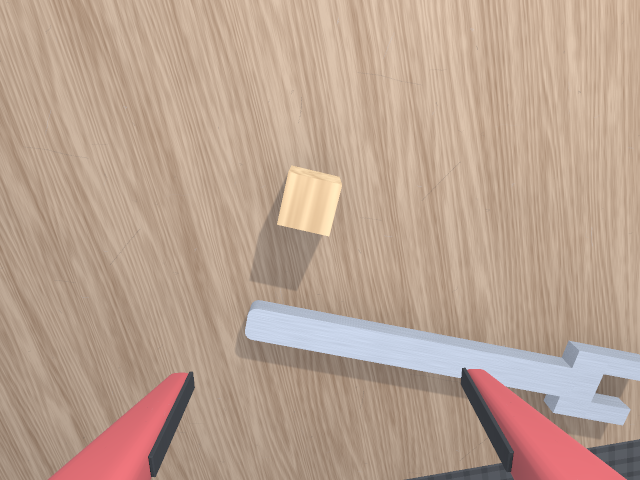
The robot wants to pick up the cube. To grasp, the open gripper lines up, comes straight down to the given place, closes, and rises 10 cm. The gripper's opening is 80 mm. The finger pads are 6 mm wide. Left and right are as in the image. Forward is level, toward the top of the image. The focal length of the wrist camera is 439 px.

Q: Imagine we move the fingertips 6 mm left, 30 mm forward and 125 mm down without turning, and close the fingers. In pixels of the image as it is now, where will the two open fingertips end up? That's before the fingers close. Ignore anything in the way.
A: (239, 199) and (383, 198)

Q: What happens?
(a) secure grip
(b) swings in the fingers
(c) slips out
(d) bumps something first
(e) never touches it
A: a
